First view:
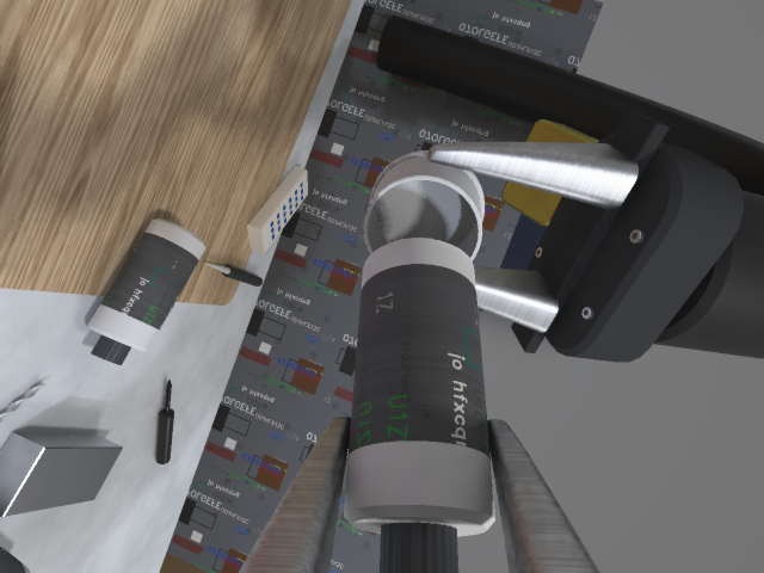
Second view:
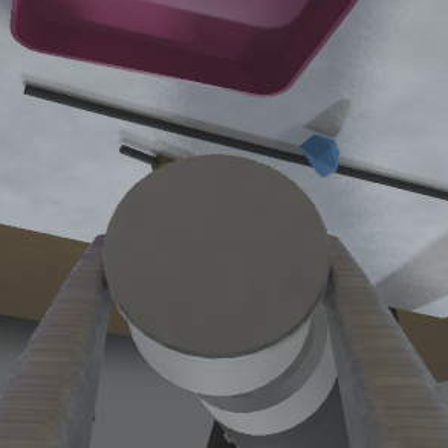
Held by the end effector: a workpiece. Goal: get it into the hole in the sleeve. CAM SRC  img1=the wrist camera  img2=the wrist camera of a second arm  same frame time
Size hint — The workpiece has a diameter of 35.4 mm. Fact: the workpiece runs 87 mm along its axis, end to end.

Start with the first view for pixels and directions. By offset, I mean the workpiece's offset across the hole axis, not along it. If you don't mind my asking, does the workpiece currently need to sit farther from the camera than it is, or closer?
closer
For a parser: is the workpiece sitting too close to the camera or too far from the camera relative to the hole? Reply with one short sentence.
It is too far from the camera.
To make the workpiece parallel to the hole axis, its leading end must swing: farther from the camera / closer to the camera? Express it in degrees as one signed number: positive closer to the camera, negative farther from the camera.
-23.5
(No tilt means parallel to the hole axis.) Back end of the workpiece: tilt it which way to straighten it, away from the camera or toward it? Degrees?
Toward the camera, 23.5°
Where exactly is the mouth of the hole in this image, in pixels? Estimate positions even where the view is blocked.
(421, 233)
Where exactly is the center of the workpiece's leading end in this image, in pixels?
(418, 269)
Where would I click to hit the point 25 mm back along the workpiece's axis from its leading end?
(418, 337)
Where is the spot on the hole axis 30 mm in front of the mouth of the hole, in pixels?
(413, 279)
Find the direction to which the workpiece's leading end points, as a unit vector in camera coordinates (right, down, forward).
[0.04, -0.83, 0.56]
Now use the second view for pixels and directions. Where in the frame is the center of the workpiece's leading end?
(248, 329)
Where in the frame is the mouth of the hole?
(217, 298)
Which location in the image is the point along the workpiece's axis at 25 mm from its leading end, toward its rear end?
(285, 388)
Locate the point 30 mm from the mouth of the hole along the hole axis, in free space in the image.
(220, 351)
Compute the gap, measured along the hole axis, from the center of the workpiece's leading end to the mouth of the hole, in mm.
11.9
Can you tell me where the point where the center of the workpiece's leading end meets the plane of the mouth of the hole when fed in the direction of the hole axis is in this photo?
(248, 306)
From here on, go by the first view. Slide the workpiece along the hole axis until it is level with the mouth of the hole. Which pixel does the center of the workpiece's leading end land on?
(420, 252)
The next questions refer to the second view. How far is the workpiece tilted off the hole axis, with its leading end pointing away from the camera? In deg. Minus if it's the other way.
11.9
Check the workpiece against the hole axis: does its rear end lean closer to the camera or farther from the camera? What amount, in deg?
11.9 degrees closer
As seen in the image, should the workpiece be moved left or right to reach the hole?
Left
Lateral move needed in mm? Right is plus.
-6.7 mm
